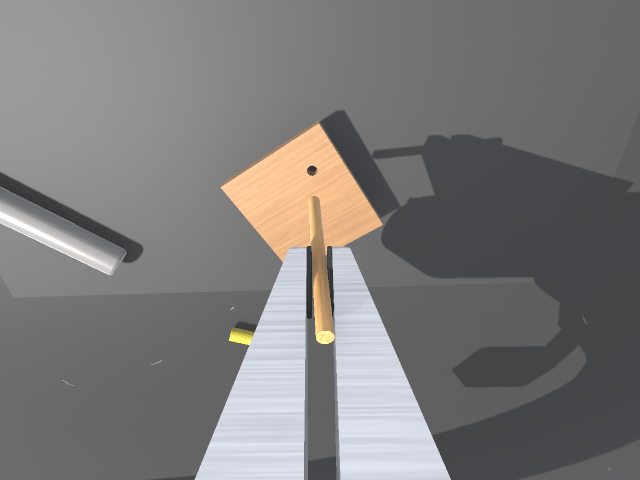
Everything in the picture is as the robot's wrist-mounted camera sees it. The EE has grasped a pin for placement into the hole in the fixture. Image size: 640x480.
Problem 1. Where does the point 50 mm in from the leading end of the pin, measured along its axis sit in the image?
(320, 283)
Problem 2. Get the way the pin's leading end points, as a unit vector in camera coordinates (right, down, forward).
[-0.05, -0.54, 0.84]
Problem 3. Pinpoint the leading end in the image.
(314, 201)
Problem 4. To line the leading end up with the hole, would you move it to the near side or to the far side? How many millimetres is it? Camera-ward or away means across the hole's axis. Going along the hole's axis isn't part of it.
near side, 2.1 mm
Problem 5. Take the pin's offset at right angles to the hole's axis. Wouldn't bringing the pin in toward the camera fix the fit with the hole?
Yes
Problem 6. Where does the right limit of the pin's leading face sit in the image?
(319, 201)
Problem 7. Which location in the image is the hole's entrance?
(312, 170)
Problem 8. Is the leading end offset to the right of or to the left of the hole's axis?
right
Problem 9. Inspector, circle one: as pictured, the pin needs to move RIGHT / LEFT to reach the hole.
Left
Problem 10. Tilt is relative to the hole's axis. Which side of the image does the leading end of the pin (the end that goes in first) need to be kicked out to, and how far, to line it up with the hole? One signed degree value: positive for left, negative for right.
-2°
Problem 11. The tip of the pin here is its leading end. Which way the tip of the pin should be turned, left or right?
It should be turned to the right.
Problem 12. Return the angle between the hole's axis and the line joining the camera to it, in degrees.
21°
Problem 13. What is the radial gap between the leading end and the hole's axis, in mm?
2.3 mm
